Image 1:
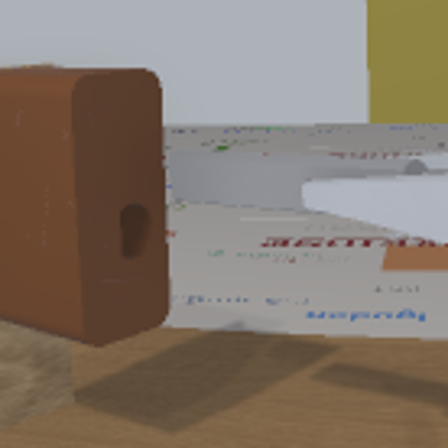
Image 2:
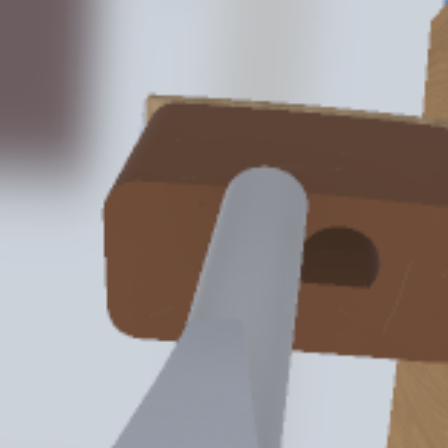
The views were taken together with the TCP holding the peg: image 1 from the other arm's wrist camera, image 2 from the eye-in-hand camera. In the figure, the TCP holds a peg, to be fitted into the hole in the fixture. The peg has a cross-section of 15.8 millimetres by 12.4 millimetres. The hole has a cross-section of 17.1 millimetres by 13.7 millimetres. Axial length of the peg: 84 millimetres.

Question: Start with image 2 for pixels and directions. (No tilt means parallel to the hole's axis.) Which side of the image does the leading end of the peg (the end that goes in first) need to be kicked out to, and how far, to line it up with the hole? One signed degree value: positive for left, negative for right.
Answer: 2°

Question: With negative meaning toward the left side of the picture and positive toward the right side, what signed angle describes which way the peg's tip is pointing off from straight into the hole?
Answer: +2°

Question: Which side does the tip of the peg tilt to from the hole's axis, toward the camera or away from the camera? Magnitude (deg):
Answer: 3° toward

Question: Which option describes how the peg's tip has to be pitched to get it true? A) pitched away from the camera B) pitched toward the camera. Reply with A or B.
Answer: A

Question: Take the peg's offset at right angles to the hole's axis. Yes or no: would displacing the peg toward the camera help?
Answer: No

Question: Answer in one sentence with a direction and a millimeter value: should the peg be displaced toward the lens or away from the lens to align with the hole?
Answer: It should be displaced 16 mm away from the lens.
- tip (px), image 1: (180, 175)
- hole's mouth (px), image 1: (133, 231)
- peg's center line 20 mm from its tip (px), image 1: (228, 178)
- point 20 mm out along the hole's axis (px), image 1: (182, 238)
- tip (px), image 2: (265, 204)
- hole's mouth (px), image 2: (338, 264)
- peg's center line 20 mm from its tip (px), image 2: (254, 259)
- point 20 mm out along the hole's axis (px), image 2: (340, 316)
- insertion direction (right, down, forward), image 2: [0.02, -0.60, 0.80]
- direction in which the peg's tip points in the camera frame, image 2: [0.06, -0.63, 0.77]
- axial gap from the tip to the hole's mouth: 6 mm
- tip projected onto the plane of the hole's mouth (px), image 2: (267, 190)
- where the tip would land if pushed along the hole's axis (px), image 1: (164, 173)

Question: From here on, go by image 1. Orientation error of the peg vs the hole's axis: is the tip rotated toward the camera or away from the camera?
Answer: away

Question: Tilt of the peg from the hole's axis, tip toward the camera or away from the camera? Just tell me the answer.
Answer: away

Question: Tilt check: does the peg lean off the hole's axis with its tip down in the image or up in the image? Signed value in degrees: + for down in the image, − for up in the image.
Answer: 1
